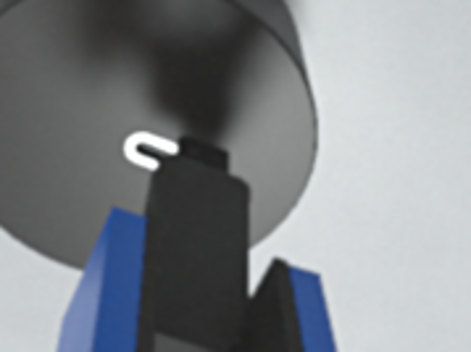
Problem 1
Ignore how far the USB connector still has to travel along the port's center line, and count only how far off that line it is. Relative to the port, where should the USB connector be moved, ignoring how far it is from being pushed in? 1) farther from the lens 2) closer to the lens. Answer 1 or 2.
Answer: 1
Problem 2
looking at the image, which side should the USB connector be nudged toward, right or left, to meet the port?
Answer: left
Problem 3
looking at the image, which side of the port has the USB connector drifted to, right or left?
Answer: right
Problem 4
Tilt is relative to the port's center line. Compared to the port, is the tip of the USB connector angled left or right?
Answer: Right.
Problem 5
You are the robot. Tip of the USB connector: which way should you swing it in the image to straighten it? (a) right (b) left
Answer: b
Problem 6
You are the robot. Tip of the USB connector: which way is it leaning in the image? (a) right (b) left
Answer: a
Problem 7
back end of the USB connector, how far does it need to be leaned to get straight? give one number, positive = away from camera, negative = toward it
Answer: -5°
